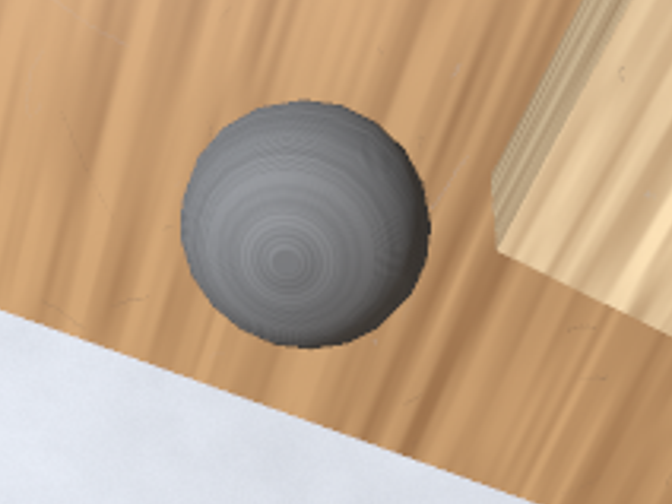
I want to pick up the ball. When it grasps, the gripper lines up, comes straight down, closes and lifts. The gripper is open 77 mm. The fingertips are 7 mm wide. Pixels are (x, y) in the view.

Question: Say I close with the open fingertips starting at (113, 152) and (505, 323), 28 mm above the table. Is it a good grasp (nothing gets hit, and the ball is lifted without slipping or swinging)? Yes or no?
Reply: Yes
